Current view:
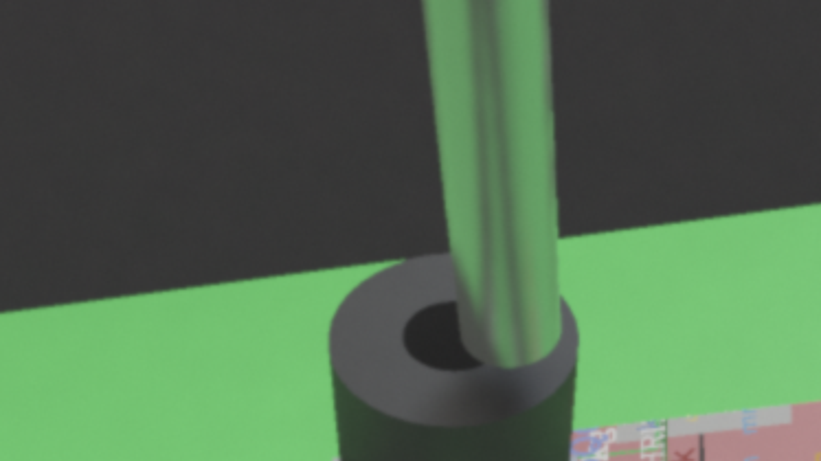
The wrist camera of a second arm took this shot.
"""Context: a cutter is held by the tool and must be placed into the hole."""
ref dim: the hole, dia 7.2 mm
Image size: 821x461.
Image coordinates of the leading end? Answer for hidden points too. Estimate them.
(511, 336)

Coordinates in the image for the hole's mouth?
(453, 335)

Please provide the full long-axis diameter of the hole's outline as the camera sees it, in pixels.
102 px

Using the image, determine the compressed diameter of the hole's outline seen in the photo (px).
70 px

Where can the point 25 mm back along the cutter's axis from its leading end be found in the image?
(486, 23)

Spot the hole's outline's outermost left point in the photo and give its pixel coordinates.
(402, 335)

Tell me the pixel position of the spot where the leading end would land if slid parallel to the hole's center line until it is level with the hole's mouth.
(510, 361)

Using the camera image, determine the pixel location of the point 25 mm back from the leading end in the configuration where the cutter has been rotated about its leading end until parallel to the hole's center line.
(520, 1)

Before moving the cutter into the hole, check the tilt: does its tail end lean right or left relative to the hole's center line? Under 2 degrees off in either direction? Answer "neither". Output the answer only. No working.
Left

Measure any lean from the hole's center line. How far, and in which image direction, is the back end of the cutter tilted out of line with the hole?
4° to the left

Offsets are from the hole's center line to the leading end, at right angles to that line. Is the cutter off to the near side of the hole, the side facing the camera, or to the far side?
near

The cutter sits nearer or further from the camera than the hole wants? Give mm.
Nearer, 3 mm.

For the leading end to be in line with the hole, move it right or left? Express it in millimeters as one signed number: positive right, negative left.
-4

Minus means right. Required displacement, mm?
4 mm

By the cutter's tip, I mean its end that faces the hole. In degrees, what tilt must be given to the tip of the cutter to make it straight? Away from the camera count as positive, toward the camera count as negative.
-4°
